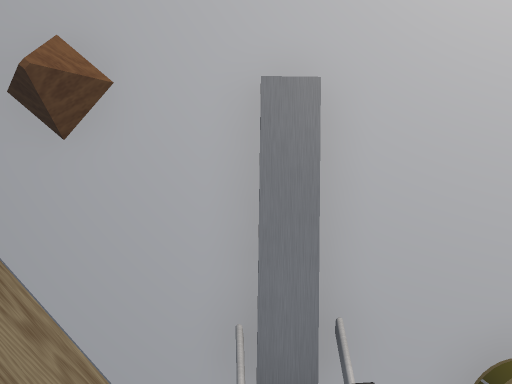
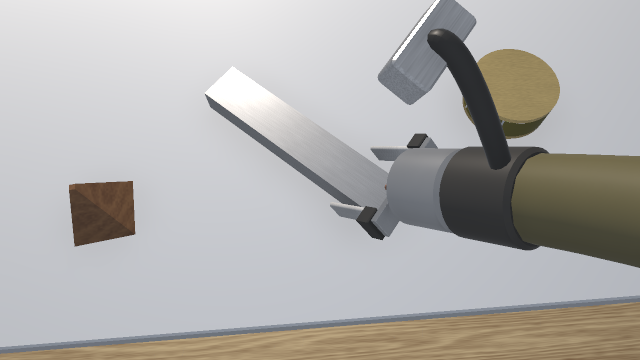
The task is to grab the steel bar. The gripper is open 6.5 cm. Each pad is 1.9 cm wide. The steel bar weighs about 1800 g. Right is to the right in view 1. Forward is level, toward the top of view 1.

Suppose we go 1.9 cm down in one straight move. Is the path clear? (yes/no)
no
